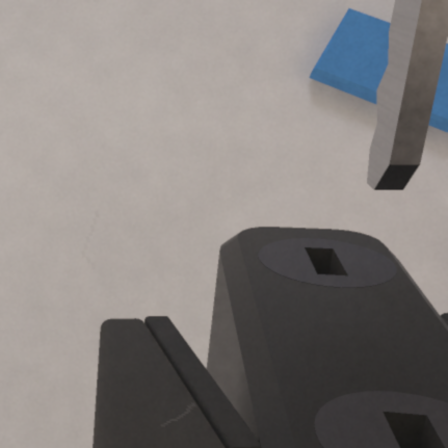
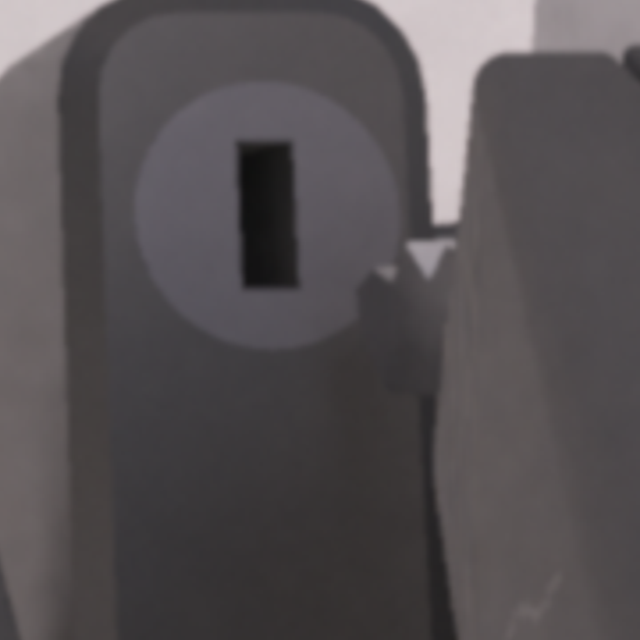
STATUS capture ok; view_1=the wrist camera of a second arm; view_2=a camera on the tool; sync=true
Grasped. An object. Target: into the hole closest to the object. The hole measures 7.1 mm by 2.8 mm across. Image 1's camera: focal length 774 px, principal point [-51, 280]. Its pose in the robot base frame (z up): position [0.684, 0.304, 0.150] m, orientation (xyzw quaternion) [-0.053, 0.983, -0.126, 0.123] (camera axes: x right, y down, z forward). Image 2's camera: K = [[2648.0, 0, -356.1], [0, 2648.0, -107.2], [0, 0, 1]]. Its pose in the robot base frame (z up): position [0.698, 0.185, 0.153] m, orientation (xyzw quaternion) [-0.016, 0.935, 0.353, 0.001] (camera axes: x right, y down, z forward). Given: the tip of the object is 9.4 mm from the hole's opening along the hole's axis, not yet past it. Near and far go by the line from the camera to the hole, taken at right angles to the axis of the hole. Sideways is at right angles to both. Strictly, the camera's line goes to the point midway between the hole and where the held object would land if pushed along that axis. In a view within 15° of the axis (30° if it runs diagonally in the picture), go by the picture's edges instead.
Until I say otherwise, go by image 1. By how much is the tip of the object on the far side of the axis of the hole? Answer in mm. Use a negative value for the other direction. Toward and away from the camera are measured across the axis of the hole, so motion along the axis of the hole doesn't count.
-3.8
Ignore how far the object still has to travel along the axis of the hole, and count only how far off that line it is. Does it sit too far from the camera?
No.
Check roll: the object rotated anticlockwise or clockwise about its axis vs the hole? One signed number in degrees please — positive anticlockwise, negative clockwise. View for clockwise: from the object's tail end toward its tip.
3.4
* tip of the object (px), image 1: [384, 186]
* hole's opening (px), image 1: [325, 261]
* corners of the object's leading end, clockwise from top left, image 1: [366, 183], [395, 183], [403, 190], [373, 189]
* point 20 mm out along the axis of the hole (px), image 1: [360, 57]
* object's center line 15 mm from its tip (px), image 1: [419, 11]
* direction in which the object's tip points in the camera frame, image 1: [0.04, 0.91, 0.41]
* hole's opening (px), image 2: [267, 214]
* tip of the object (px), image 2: [385, 310]
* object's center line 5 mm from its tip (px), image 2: [419, 309]
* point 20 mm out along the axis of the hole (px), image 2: [389, 192]
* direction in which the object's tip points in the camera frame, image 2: [-0.01, 0.16, 0.99]
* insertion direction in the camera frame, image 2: [-0.01, 0.16, 0.99]
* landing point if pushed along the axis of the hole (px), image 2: [328, 312]
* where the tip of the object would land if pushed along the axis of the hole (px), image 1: [365, 281]
